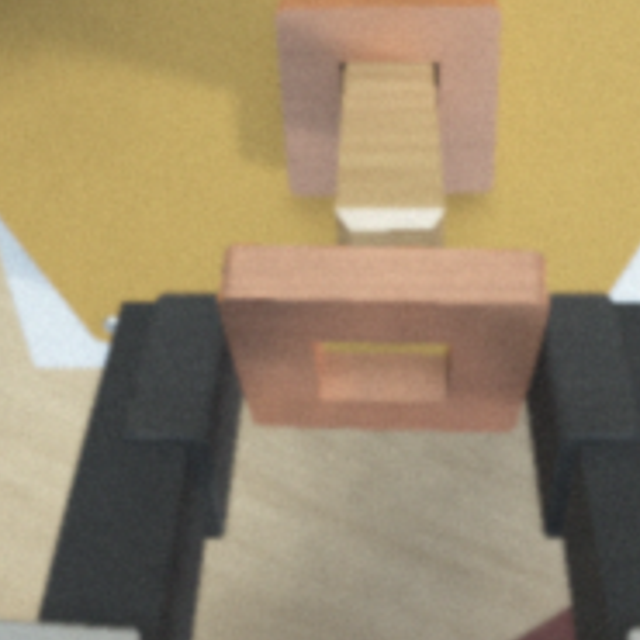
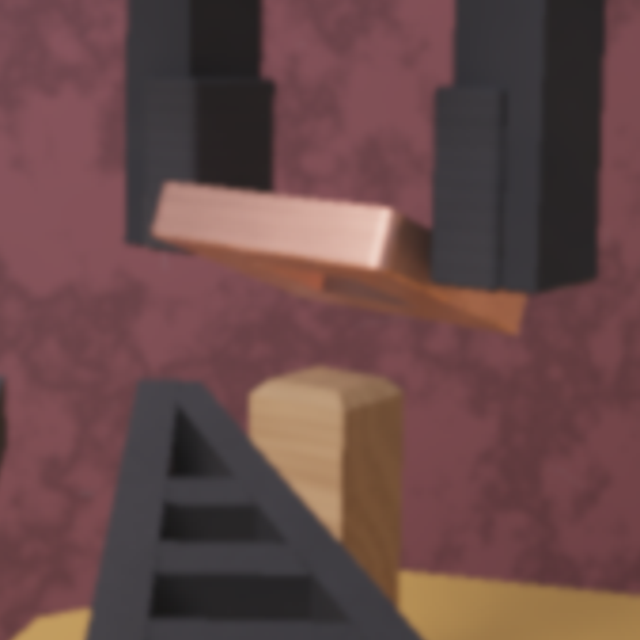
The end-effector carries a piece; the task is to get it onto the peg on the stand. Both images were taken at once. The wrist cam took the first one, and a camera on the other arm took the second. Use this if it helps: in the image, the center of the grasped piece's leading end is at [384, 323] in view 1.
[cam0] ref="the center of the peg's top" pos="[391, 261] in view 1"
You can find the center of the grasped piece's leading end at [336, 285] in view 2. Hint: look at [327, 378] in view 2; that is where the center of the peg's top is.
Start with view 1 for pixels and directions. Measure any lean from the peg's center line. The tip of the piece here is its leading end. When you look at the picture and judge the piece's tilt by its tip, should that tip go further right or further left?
The tip should go further left.
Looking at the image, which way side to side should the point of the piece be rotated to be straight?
Left
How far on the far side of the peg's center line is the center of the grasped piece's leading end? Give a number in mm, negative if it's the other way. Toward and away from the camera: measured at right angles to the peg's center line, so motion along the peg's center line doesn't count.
0
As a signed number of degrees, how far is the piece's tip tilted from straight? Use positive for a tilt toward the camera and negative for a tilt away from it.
+20°
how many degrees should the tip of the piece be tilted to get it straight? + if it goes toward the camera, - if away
-20°
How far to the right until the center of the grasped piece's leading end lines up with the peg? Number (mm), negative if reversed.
1
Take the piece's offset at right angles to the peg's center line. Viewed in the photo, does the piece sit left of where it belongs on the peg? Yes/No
Yes
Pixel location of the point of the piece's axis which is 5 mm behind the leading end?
[383, 357]
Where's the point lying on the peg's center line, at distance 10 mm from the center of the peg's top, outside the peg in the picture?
[391, 306]
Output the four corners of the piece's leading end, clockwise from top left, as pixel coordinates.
[222, 242], [547, 249], [513, 386], [257, 381]
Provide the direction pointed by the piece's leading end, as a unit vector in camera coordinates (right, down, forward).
[0.03, -0.85, 0.53]
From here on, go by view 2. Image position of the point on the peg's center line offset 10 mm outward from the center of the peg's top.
[329, 307]
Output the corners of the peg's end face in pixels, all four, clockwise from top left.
[270, 379], [317, 366], [384, 378], [338, 391]
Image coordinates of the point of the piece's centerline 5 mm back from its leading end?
[345, 250]
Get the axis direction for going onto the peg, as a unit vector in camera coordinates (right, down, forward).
[-0.02, 1.00, 0.07]
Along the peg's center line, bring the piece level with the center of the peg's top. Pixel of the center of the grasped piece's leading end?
[334, 379]
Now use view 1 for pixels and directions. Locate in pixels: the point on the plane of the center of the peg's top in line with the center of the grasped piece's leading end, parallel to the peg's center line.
[384, 263]
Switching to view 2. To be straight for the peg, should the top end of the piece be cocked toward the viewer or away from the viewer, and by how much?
Toward the viewer, 15°
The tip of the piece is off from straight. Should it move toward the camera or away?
away
